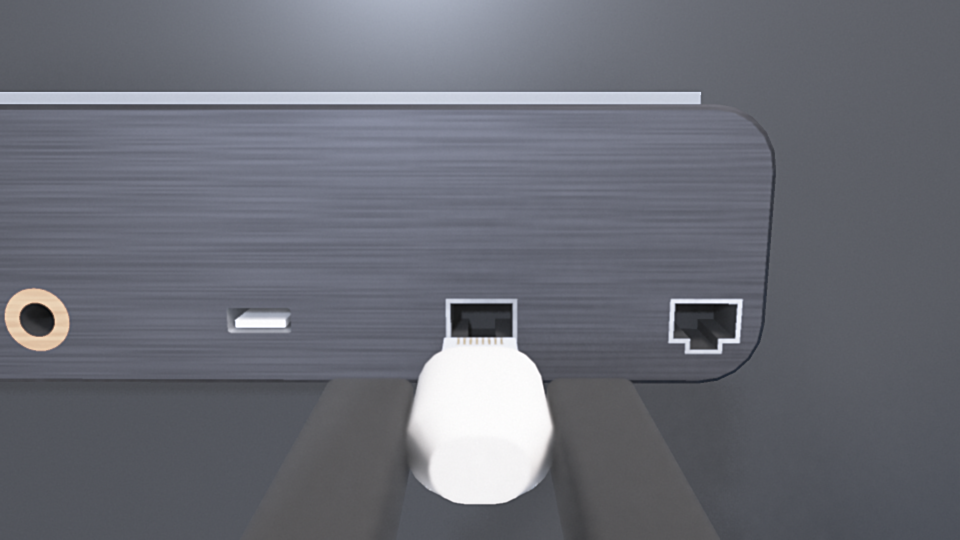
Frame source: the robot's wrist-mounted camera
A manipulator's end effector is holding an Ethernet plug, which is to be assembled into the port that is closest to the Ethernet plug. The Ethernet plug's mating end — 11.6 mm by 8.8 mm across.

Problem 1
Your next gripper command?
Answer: It's lined up and straight, so slide it straight in.
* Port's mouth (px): (481,320)
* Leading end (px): (479,357)
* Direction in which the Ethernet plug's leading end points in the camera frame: [0.00, -0.20, 0.98]
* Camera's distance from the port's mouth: 15.0 cm
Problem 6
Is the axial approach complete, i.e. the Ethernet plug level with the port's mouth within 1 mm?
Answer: No
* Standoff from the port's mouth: 22.7 mm
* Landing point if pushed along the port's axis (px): (480,320)
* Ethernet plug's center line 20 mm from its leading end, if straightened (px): (478,401)
